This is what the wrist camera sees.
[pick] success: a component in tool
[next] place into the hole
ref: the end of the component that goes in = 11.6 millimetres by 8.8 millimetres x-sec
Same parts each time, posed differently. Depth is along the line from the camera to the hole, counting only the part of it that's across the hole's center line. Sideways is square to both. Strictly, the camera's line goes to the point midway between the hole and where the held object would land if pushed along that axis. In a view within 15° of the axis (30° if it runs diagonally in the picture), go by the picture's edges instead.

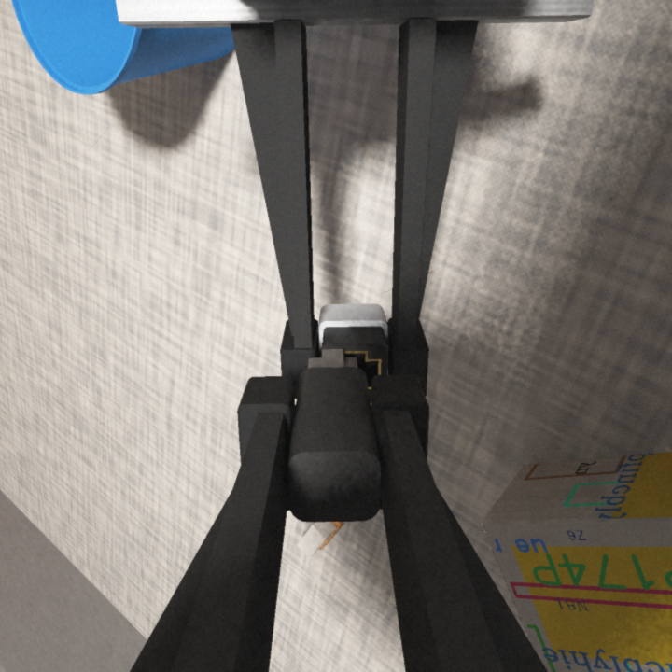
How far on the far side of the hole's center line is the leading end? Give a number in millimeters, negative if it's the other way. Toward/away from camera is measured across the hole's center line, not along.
-2
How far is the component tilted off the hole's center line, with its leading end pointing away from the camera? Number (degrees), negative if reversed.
0
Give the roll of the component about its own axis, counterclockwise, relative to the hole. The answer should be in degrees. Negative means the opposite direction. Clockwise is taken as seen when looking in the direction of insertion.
0
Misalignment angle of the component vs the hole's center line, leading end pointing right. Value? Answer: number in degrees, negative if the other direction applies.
-1
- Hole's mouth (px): (354, 374)
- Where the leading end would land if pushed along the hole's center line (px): (332, 366)

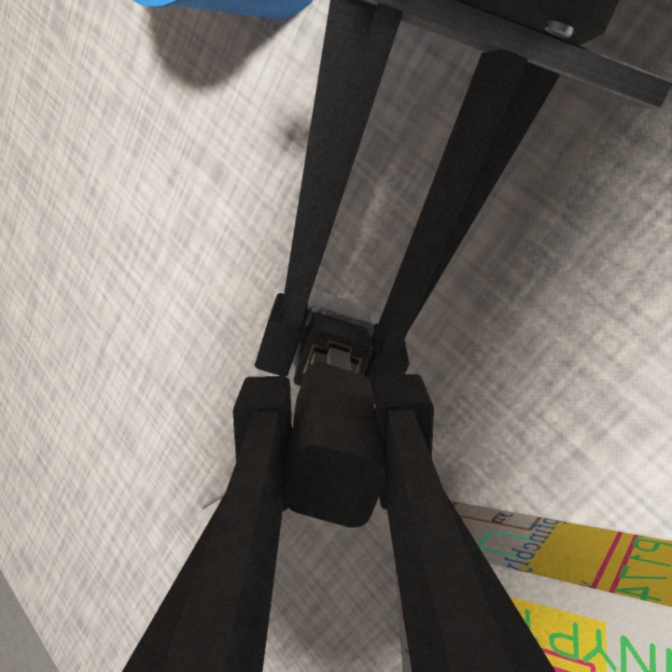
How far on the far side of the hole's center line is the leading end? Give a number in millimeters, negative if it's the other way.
0
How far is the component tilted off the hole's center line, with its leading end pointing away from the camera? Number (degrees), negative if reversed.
0
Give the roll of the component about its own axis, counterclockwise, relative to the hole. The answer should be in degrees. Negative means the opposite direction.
0
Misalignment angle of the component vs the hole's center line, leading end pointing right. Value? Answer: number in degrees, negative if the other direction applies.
0
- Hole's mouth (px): (332, 365)
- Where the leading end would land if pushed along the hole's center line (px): (332, 365)

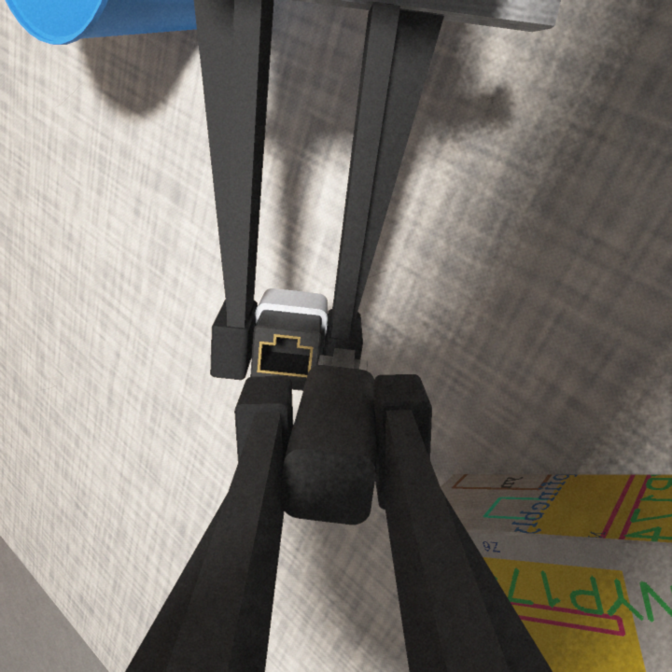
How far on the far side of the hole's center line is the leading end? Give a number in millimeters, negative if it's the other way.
1
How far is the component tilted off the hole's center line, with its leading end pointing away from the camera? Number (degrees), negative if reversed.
-1
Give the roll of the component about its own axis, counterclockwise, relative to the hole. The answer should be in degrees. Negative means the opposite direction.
1
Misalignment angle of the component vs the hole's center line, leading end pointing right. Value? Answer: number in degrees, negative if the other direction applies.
4
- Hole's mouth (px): (284, 359)
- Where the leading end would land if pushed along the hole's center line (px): (342, 368)

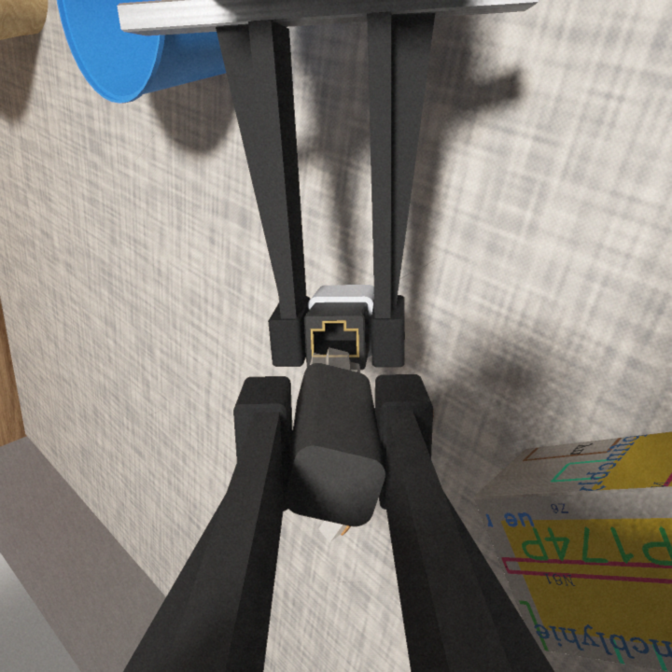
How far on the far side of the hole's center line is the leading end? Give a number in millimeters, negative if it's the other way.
1
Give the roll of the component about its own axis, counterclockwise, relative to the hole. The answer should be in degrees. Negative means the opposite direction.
-17
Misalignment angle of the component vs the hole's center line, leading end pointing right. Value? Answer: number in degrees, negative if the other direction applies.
-7
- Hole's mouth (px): (334, 343)
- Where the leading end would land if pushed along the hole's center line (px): (340, 350)

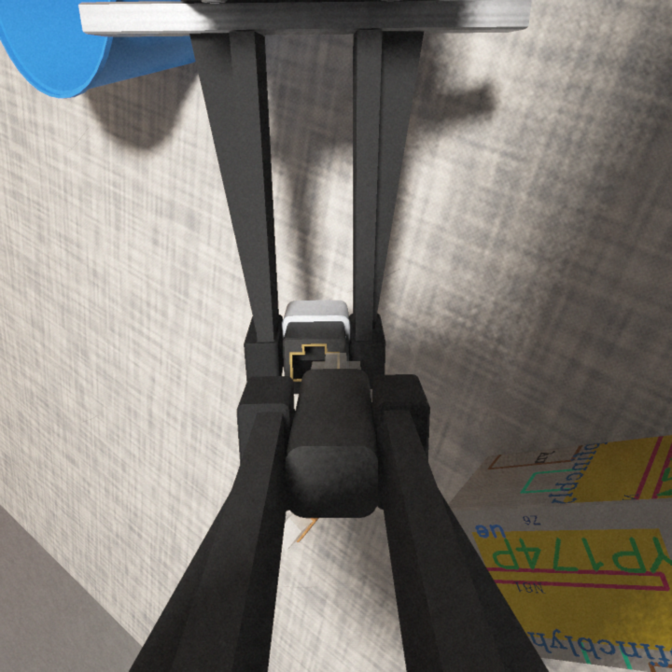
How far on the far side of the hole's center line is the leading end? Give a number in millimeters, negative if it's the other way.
-2
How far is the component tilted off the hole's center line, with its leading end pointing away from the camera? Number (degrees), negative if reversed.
2
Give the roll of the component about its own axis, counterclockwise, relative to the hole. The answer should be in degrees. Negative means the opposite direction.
0
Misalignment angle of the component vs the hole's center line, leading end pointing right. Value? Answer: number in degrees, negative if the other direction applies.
1
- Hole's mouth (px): (314, 366)
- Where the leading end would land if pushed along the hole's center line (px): (336, 360)

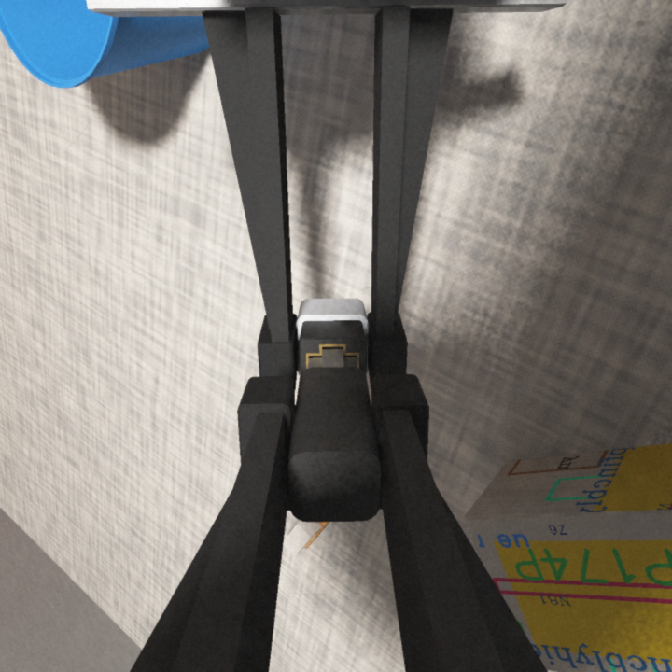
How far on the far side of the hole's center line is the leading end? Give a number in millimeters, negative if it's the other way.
0
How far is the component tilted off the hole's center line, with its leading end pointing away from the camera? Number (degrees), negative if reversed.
0
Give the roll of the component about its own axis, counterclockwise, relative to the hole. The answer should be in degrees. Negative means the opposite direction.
0
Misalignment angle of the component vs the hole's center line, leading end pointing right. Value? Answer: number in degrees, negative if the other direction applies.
0
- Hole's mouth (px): (332, 368)
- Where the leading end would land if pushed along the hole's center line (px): (332, 368)
